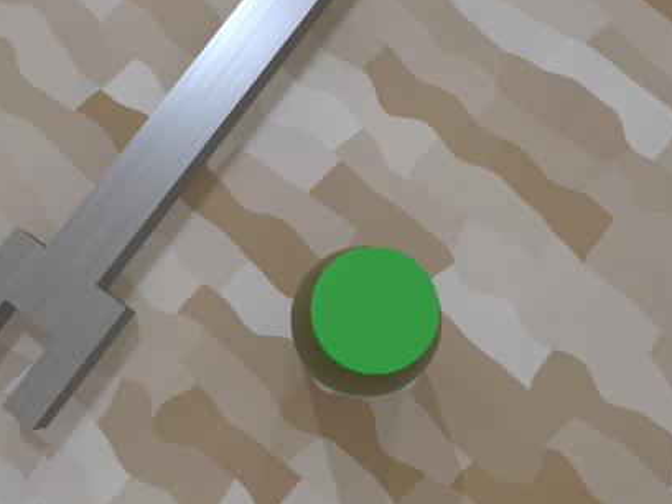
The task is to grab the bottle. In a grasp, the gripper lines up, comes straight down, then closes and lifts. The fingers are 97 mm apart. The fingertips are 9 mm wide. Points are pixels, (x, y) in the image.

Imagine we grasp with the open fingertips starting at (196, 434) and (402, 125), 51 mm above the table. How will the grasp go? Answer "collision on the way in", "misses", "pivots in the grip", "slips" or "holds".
slips
